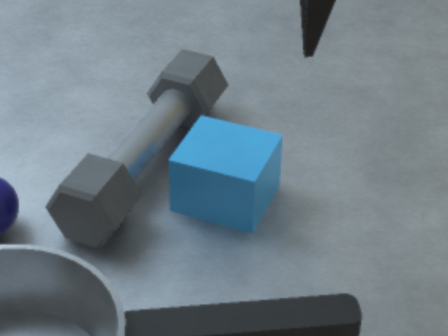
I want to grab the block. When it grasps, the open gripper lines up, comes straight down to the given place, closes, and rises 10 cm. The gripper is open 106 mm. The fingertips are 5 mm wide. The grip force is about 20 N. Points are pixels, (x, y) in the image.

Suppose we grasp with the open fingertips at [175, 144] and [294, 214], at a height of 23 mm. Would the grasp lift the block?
Yes
